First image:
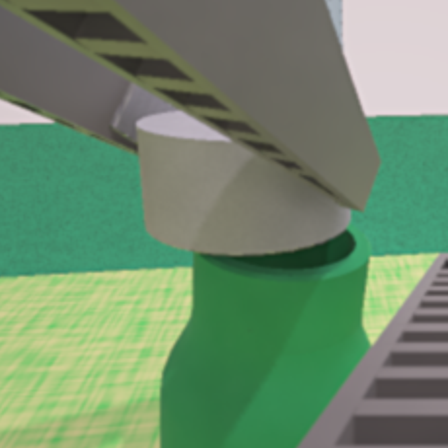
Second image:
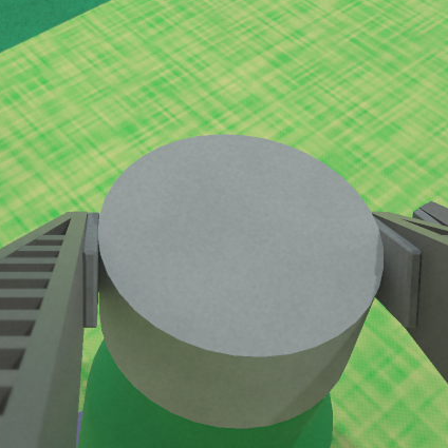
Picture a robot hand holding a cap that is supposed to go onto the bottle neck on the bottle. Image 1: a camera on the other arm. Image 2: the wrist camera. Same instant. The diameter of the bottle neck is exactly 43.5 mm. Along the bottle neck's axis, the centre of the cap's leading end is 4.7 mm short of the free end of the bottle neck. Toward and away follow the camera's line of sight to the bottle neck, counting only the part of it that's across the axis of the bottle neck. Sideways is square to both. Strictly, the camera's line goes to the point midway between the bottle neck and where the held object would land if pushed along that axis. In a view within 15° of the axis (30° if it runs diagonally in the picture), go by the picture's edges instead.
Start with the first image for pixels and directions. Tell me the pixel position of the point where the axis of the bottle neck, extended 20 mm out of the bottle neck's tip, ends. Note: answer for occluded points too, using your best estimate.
(291, 159)
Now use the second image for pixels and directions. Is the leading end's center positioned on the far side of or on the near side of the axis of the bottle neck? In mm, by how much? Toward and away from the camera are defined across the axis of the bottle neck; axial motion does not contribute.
7.6 mm to the near side
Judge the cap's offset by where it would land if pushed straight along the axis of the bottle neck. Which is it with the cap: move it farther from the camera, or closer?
Move it farther from the camera, 7.6 mm.
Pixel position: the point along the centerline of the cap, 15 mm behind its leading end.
(233, 261)
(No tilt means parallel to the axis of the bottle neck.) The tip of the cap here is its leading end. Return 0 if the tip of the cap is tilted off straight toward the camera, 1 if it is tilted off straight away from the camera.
1
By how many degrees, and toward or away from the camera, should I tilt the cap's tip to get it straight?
2 degrees, toward the camera.
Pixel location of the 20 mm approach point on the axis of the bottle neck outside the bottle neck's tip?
(270, 237)
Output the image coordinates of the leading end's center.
(224, 309)
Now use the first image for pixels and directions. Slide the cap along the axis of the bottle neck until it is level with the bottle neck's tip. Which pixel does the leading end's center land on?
(250, 235)
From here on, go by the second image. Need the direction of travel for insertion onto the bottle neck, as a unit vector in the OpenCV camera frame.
[-0.10, 0.71, 0.69]
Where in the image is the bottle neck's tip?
(246, 300)
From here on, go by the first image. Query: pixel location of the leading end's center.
(251, 218)
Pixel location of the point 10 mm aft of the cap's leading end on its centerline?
(250, 177)
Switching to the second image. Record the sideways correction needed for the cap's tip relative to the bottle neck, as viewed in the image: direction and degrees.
Left, 5°
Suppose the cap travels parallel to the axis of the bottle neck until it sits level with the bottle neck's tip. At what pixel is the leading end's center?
(219, 322)
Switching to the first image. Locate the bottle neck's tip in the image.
(285, 236)
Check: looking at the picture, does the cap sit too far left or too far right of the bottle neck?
Too far left
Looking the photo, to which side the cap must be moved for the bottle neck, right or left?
Right
